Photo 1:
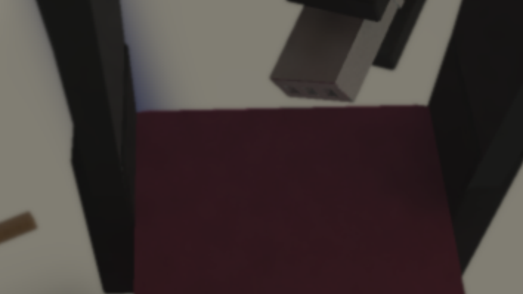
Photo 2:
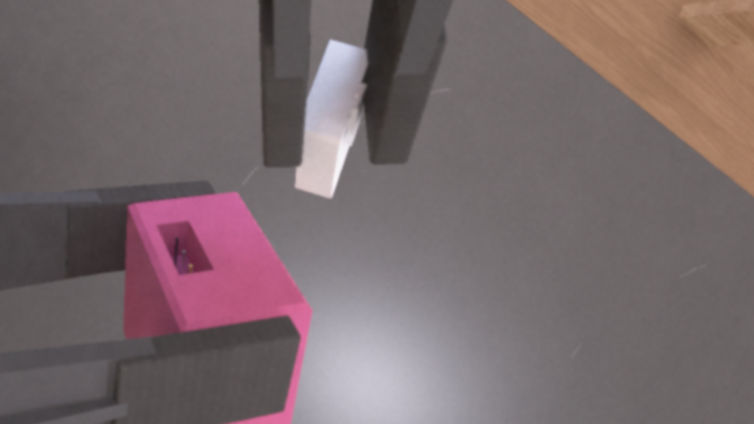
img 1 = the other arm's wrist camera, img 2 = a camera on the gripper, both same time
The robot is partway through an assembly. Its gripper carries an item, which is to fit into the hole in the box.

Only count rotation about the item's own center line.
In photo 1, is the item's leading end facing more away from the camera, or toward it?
toward
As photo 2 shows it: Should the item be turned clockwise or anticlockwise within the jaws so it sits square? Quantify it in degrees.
anticlockwise, 21 deg
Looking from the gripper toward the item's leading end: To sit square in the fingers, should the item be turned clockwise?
no
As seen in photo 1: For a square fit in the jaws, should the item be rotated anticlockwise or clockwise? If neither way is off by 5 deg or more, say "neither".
clockwise
